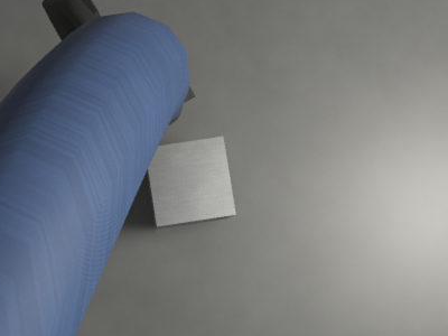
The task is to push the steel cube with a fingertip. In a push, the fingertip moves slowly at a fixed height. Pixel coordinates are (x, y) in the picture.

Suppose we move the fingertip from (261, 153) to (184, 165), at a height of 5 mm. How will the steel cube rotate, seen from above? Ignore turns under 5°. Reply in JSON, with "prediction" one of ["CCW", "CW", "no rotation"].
{"prediction": "CCW"}

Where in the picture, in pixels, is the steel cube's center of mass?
(187, 185)

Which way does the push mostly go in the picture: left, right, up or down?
left
